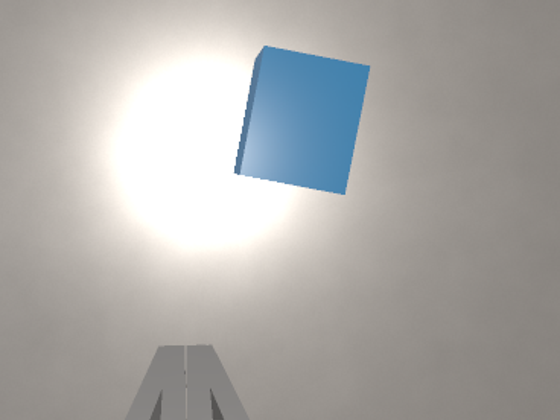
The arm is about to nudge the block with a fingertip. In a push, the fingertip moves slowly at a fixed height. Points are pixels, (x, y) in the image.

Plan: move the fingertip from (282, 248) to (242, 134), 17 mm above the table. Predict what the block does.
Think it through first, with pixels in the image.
In the image, it goes mostly up.
The center of mass is at (297, 123).
The push's line passes left of the center of mass.
Pushing up, left of the center of mass, turns it clockwise.
Answer: It slides, and turns clockwise by about 30° (seen from above).
